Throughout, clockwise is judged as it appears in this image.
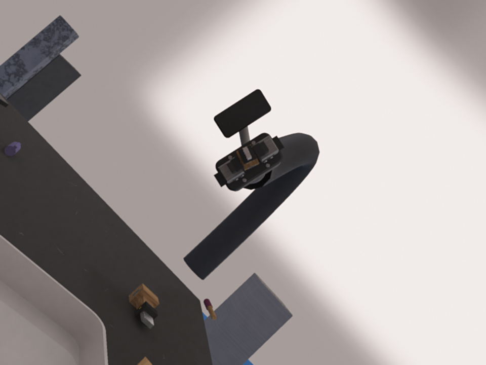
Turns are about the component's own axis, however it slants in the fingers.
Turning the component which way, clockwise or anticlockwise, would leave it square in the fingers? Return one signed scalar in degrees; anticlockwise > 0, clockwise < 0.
7
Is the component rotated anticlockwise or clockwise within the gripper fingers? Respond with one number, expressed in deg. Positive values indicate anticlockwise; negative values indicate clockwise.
-7
